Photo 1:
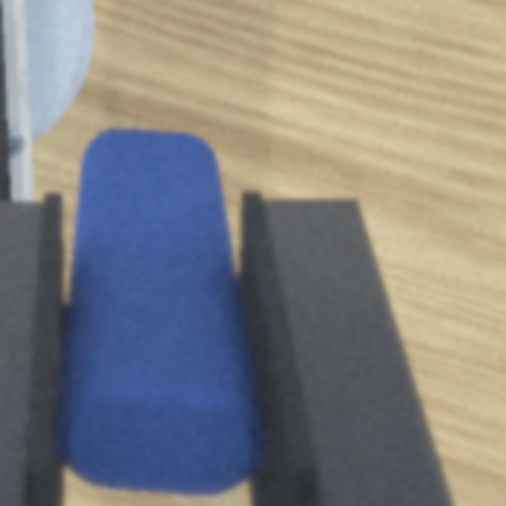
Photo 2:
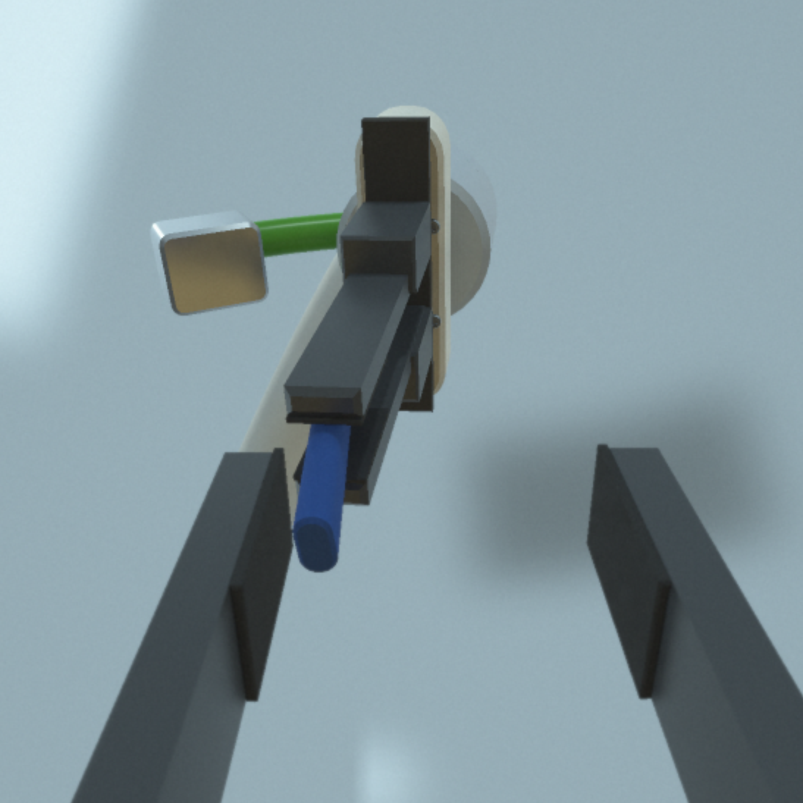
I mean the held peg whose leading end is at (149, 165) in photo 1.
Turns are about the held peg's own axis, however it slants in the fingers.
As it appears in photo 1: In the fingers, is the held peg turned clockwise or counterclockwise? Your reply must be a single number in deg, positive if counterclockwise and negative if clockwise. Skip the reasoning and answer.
-5.3
